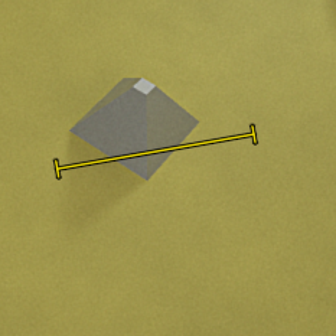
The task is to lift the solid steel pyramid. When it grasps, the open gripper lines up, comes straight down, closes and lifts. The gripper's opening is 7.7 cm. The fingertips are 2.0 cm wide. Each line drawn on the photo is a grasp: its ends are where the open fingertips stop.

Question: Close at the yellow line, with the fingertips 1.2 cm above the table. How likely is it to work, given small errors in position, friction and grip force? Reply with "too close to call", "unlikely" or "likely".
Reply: unlikely
